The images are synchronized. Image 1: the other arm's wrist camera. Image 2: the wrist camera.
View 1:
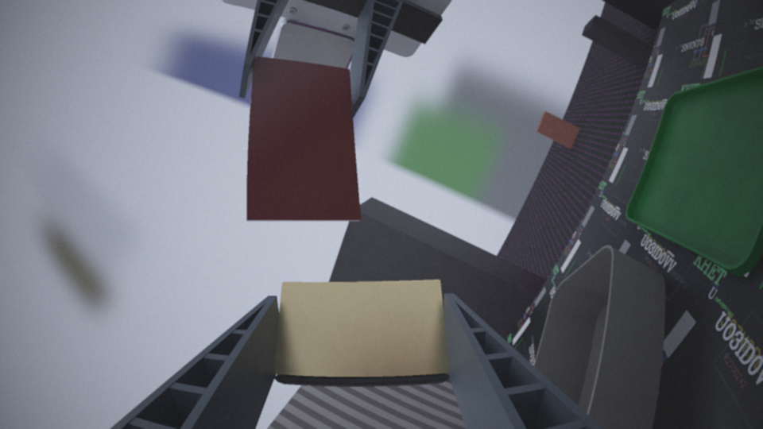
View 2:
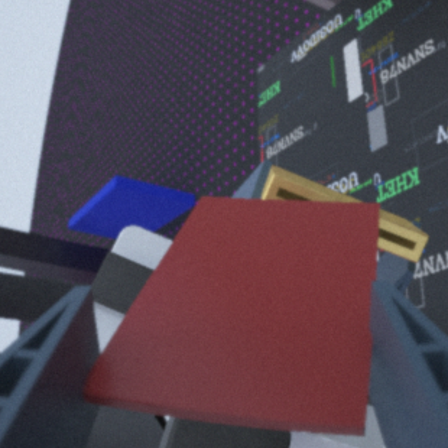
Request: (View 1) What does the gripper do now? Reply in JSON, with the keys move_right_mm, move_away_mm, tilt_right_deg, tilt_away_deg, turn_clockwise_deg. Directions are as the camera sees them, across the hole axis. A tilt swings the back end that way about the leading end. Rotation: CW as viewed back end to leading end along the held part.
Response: {"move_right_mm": 17.9, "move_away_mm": -3.5, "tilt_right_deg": 7, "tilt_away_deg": 20, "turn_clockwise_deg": 24}
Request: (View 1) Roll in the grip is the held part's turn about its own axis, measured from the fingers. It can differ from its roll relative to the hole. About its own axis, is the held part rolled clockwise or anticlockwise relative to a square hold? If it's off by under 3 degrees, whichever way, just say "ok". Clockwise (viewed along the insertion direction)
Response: ok
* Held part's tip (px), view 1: (305, 220)
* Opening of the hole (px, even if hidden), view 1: (360, 286)
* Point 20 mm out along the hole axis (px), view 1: (361, 226)
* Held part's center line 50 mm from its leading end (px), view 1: (302, 89)
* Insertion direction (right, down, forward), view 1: [0.03, 0.84, -0.55]
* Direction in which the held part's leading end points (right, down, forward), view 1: [0.10, 0.97, -0.21]
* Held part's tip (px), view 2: (289, 204)
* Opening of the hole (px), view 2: (348, 220)
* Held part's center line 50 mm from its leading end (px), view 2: (236, 354)
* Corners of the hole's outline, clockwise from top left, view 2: (279, 187), (416, 242), (413, 251), (275, 195)
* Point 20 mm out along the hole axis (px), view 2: (361, 235)
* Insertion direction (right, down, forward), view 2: [-0.04, -0.06, 1.00]
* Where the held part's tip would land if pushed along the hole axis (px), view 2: (283, 190)
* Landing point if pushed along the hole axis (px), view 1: (299, 287)
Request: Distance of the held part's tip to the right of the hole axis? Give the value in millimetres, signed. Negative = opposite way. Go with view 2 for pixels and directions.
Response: -16
